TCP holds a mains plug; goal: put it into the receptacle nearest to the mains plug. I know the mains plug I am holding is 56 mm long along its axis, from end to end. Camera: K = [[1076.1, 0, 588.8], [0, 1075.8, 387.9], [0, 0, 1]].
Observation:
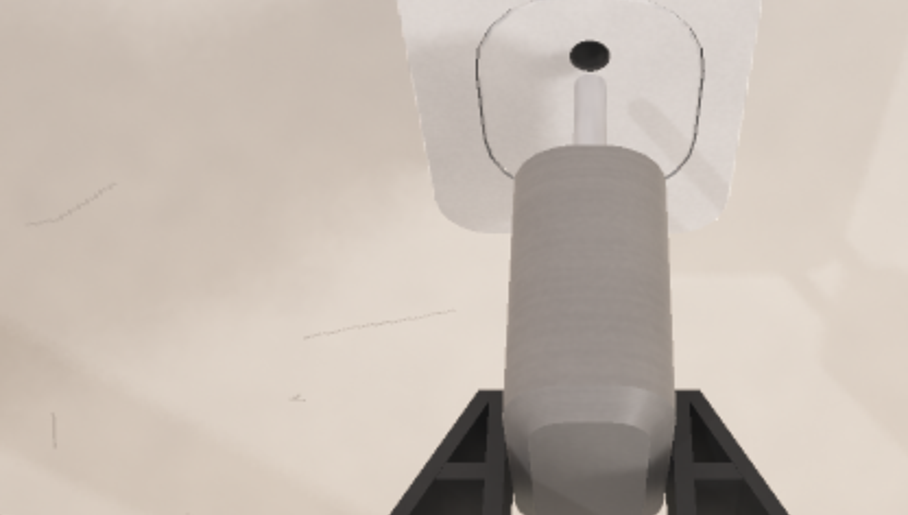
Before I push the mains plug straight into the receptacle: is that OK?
Yes. It's lined up and straight, so slide it straight in.
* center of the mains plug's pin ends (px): [590, 133]
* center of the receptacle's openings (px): [589, 106]
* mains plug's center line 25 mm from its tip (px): [589, 275]
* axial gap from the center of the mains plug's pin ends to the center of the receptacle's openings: 5.3 mm
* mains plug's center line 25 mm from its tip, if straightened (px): [590, 274]
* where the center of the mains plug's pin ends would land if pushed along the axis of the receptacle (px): [590, 105]
